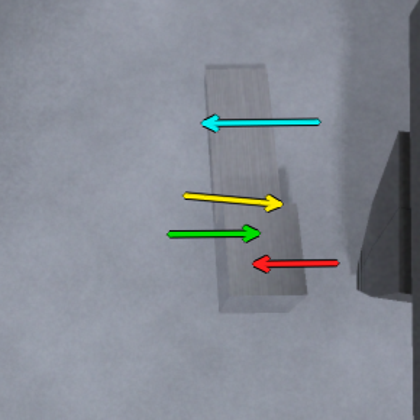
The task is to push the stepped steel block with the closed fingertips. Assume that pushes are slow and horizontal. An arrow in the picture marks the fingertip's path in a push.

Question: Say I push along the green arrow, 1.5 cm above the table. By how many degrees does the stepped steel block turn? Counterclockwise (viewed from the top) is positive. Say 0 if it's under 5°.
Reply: 13
